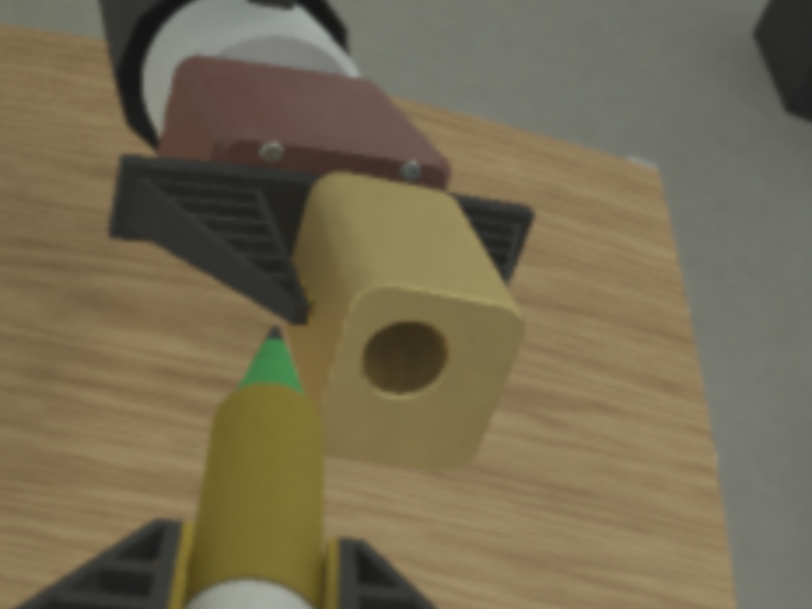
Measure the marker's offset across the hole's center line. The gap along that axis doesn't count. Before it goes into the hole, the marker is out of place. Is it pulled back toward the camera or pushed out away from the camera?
Pulled back
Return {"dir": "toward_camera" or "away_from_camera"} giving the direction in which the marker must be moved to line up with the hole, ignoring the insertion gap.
{"dir": "away_from_camera"}
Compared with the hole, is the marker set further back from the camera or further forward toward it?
Further forward
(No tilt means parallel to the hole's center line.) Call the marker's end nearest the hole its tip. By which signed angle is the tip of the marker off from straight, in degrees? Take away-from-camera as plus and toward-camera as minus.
+8.9°
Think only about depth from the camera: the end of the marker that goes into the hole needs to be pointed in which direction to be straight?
Toward the camera
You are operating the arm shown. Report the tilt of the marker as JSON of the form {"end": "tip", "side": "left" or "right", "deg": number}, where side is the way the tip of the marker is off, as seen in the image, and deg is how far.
{"end": "tip", "side": "right", "deg": 6.1}
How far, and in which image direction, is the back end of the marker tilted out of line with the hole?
6.1° to the left
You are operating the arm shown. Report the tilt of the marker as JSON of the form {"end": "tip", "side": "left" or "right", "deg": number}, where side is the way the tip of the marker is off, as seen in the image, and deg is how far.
{"end": "tip", "side": "right", "deg": 6.1}
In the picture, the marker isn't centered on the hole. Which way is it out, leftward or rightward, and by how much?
Leftward, 19.5 mm
